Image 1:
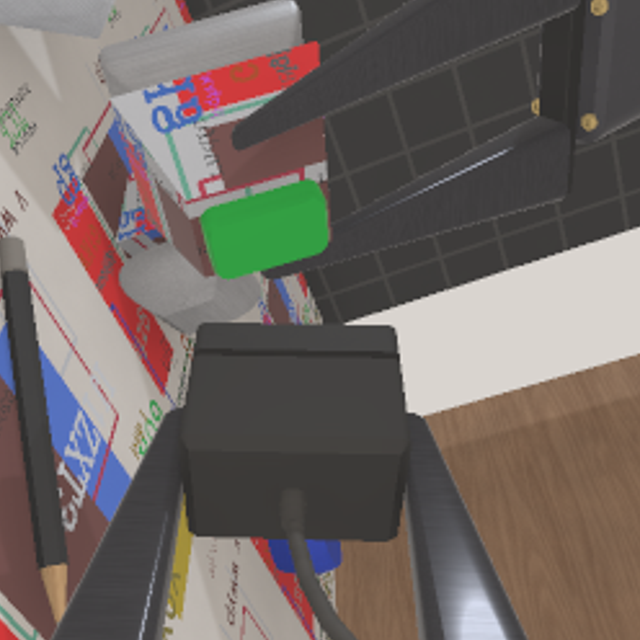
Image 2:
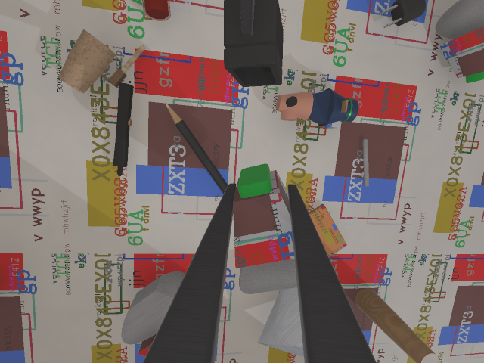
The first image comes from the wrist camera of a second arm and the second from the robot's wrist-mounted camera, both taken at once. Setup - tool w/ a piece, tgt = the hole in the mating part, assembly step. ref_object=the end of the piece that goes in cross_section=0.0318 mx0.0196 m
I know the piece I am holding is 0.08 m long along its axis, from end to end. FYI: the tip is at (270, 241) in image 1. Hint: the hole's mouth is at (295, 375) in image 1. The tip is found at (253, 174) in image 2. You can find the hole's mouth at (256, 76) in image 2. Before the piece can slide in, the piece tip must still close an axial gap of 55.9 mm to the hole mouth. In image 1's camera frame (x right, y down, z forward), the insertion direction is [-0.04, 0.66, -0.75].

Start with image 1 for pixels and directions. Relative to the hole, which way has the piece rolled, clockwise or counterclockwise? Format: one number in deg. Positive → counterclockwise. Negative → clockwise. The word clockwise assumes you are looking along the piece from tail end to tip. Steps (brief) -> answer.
Across its tip, its midline runs from (214, 257) to (326, 224)
Matched to the hole, that would run from (213, 251) to (326, 230)
So it's rolled about 8° clockwise
Final answer: -8

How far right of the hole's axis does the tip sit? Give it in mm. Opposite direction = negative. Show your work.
Tip at (270, 241), hole at (295, 375)
Gap along the axis ≈ 55.9 mm
Pushed straight in, it lands at (261, 382)
Its miss has a component of 33.8 px left
Scale that way ≈ 4.91 px/mm
Offset = 33.8 / 4.91 = 6.9 mm
Final answer: -6.9

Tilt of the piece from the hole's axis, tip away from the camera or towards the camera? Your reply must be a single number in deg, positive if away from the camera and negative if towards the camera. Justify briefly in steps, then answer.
Tip at (270, 241)
50 mm back along its center line: (223, 128)
If it were straight, that would be at (276, 155)
The difference has a component of 30.0 px towards the camera
At about 3.22 px/mm, that's 30.0 / 3.22 = 9.3 mm
Its tail end leans asin(9.3 / 50) = 11° that way, so its tip points away from the camera
Final answer: 11

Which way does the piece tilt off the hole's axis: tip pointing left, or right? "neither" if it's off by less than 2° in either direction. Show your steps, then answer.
Tip at (270, 241)
50 mm back along its center line: (223, 128)
If it were straight, that would be at (276, 155)
The difference has a component of 52.7 px left
At about 3.36 px/mm, that's 52.7 / 3.36 = 15.7 mm
Its tail end leans asin(15.7 / 50) = 18° that way, so its tip points right
Final answer: Right

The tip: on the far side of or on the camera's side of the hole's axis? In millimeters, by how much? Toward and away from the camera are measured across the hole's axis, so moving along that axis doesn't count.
2.5 mm to the far side
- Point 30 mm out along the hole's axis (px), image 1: (297, 291)
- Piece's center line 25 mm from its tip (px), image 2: (262, 208)
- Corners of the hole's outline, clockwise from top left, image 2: (231, 68), (269, 65), (276, 83), (245, 85)
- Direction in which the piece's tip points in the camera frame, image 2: [-0.26, -0.89, -0.37]
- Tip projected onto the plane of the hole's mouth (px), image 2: (254, 80)
